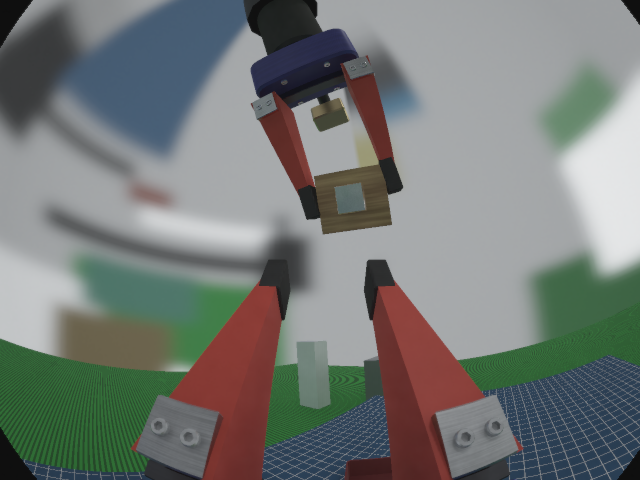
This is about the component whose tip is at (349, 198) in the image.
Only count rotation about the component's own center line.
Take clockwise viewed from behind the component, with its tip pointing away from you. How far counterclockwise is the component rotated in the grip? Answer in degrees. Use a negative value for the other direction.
+9.5
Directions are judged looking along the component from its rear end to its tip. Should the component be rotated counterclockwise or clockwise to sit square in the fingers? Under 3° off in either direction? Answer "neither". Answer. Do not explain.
clockwise
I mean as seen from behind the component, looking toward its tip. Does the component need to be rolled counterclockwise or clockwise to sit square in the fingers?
clockwise
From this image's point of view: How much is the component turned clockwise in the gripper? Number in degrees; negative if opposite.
+9.5
